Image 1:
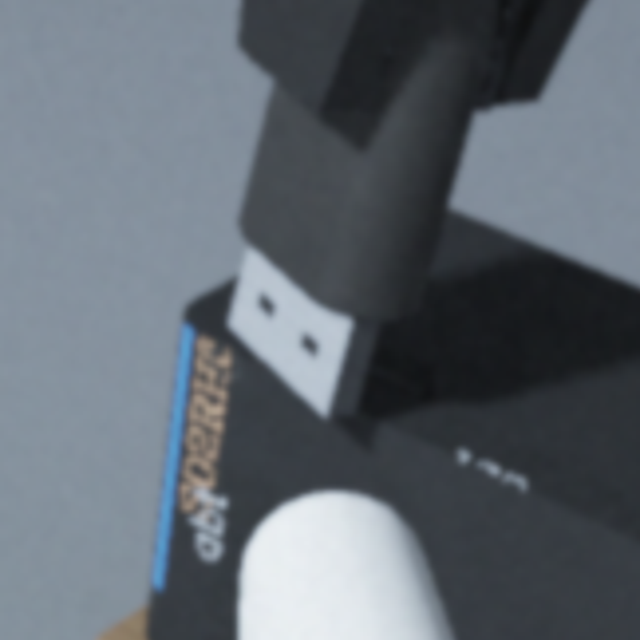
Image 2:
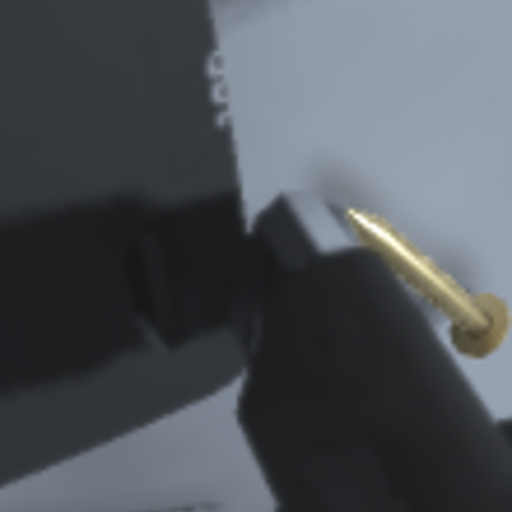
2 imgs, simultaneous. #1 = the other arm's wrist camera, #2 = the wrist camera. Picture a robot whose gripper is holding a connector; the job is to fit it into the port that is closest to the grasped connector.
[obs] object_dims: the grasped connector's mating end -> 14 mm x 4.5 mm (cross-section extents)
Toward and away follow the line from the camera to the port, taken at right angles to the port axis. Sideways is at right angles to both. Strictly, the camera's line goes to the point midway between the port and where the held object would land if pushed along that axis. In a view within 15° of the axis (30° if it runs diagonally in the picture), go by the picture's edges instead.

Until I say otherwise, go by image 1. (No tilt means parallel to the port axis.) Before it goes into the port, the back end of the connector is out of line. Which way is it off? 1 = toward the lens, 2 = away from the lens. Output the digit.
2
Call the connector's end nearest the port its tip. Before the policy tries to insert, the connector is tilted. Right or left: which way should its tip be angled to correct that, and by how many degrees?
Right, 6 degrees
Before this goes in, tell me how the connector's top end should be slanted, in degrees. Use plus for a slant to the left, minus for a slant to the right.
+6°
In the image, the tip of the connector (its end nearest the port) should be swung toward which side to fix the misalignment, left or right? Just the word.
right
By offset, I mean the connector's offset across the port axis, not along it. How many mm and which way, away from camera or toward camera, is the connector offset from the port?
6.3 mm toward the camera.
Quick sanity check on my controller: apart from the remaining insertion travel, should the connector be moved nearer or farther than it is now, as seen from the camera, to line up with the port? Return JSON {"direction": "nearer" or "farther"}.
{"direction": "farther"}
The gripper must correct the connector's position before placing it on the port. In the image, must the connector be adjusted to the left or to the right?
To the right
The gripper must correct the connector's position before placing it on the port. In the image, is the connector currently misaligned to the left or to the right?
To the left
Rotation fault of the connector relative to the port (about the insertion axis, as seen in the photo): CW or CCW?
CW
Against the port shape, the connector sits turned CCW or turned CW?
CW
